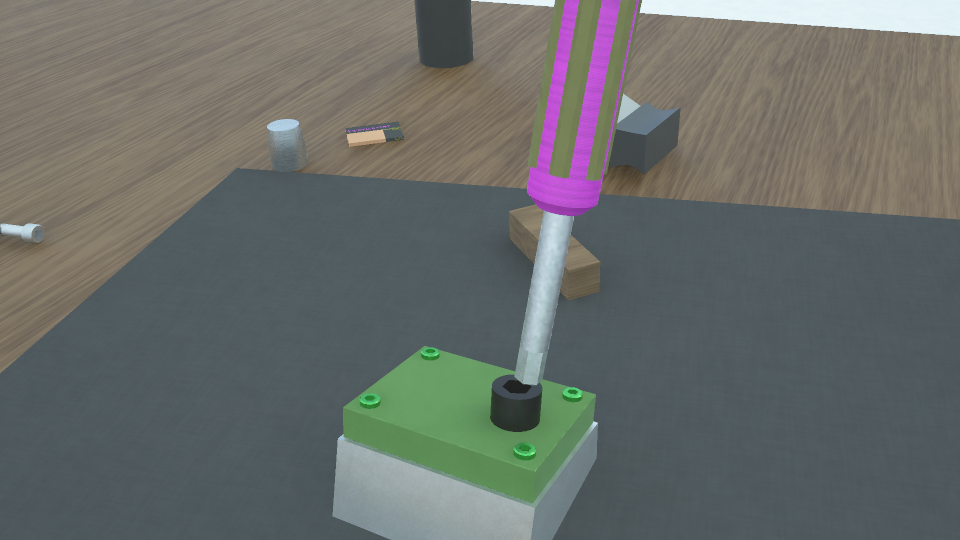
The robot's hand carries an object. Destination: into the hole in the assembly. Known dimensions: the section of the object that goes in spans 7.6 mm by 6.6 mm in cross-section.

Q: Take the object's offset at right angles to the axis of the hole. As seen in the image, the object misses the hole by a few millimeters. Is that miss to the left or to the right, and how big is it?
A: To the right, 2.9 mm
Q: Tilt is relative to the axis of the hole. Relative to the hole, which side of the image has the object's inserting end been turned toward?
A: Left
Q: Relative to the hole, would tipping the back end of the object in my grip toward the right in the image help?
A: No
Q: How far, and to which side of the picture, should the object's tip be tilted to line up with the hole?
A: 6° to the right
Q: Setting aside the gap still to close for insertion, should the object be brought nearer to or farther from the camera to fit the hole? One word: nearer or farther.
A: farther
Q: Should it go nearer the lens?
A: No
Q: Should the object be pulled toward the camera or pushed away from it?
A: pushed
